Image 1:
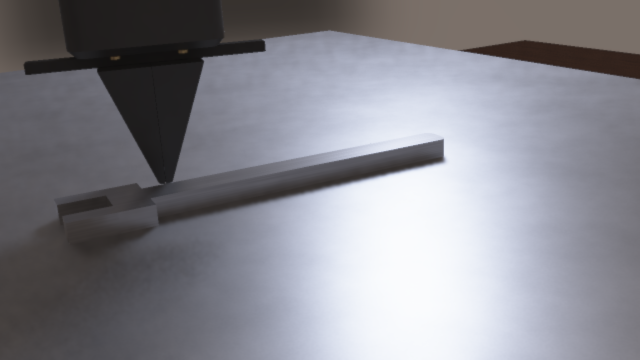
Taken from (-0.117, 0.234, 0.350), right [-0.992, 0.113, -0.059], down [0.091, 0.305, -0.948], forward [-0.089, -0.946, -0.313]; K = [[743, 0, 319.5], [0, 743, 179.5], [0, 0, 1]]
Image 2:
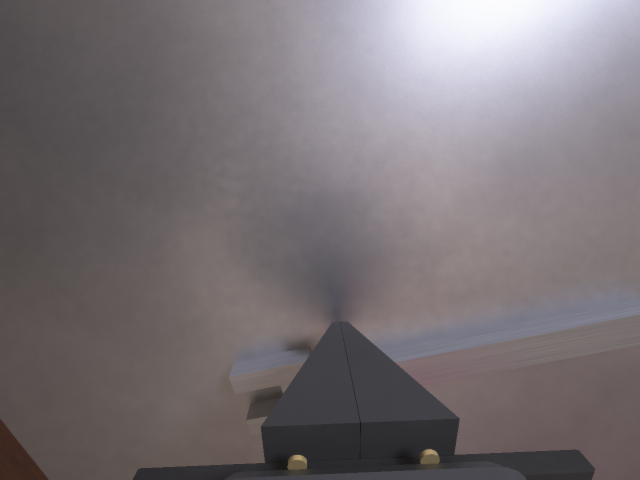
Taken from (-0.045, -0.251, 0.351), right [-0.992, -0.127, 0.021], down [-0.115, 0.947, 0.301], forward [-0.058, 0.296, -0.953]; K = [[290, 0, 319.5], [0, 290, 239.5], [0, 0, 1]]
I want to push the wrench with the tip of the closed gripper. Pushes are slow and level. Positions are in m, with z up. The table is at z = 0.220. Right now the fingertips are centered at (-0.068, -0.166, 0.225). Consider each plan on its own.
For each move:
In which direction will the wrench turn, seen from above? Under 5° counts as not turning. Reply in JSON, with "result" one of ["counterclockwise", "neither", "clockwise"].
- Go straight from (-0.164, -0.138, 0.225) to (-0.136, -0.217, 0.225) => {"result": "counterclockwise"}
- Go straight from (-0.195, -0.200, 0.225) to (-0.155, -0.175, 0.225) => {"result": "neither"}
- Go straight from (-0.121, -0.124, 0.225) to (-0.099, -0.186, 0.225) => {"result": "clockwise"}
